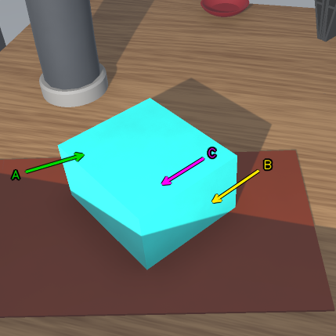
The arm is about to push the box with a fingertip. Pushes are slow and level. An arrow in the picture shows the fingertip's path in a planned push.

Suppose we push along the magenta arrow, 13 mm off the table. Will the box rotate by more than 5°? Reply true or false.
false

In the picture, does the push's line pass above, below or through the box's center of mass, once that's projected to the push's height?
Through it

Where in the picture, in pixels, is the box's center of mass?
(148, 176)

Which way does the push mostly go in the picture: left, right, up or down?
left
